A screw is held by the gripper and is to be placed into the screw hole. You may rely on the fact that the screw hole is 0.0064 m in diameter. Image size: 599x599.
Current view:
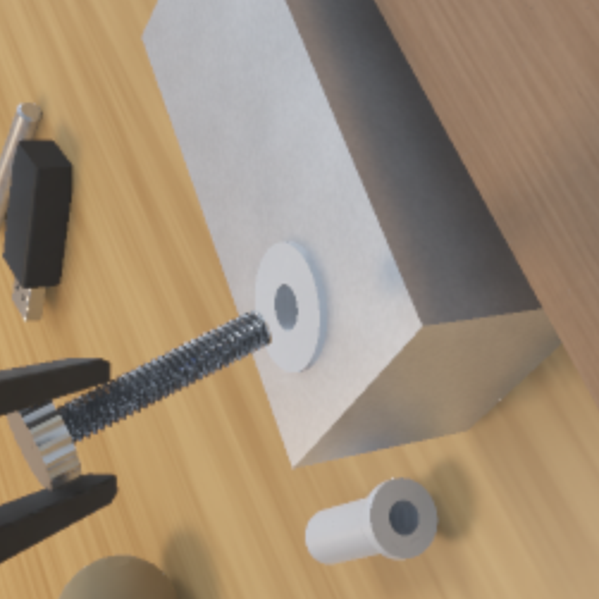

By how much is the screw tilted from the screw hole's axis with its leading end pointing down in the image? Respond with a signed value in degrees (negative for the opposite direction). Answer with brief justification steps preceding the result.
Leading end at (262, 326)
30 mm back along its center line: (27, 444)
If it were straight, that would be at (12, 360)
The difference has a component of 87.7 px down in the image
At about 9.26 px/mm, that's 87.7 / 9.26 = 9.5 mm
Its tail end leans asin(9.5 / 30) = 18° that way, so its leading end points up in the image
Final answer: -18
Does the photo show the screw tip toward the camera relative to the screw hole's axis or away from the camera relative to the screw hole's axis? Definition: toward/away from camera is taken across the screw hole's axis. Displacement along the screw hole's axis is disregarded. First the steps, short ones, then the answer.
Leading end at (262, 326), screw hole at (285, 307)
Gap along the axis ≈ 10.7 mm
Pushed straight in, it lands at (337, 316)
Its miss has a component of 49.7 px toward the camera
Scale that way ≈ 3.8 px/mm
Offset = 49.7 / 3.8 = 13.1 mm
Final answer: Toward
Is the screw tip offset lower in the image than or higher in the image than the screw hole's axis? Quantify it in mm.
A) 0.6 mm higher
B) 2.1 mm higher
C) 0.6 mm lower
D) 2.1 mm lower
D
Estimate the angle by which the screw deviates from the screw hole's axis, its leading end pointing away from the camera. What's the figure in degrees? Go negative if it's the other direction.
-7
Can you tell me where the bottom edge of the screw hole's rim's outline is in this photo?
(288, 331)
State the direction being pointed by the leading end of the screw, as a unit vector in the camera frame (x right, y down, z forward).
[0.77, -0.38, 0.51]
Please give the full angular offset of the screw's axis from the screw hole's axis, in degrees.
20°
